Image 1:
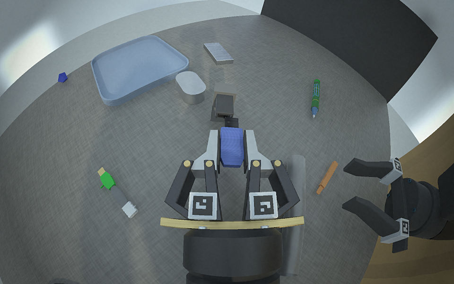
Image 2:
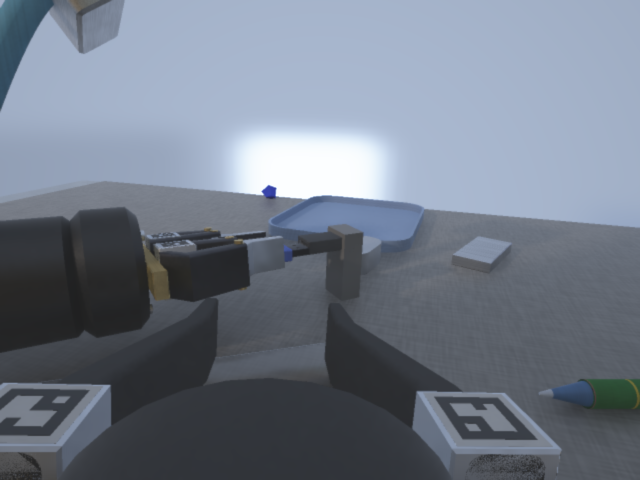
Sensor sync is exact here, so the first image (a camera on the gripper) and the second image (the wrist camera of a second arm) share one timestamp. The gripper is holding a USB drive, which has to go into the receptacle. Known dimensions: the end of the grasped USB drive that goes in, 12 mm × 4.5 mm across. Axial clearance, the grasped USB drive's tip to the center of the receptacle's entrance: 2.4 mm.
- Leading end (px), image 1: (231, 118)
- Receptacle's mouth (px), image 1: (224, 116)
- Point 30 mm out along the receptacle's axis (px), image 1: (223, 144)
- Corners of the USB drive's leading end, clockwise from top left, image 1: (224, 116), (238, 117), (237, 121), (224, 119)
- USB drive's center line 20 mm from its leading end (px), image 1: (231, 137)
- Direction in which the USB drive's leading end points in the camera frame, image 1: [0.00, -0.85, 0.53]
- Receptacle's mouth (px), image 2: (303, 245)
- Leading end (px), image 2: (304, 248)
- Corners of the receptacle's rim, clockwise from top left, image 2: (298, 238), (307, 244), (307, 251), (298, 245)
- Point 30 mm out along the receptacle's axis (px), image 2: (258, 251)
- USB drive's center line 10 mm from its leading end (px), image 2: (289, 251)
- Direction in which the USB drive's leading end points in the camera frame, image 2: [0.88, -0.12, 0.47]
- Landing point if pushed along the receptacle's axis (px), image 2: (307, 248)
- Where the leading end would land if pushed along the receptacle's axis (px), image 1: (231, 116)

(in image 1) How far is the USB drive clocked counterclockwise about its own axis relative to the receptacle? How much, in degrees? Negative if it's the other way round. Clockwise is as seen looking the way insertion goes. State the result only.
2

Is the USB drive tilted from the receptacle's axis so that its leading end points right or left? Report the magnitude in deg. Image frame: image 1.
0 degrees

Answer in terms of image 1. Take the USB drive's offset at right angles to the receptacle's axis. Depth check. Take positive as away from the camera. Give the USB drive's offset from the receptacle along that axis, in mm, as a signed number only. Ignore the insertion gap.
+1.3

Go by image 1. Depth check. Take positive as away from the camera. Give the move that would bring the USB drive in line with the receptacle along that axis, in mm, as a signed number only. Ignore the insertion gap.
-1.3

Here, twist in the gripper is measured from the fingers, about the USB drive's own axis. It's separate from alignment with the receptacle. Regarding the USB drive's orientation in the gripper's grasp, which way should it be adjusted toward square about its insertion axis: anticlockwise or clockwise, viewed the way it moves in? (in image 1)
Anticlockwise

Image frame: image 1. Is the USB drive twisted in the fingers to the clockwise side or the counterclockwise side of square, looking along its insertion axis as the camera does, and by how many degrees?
the clockwise side, 7 degrees
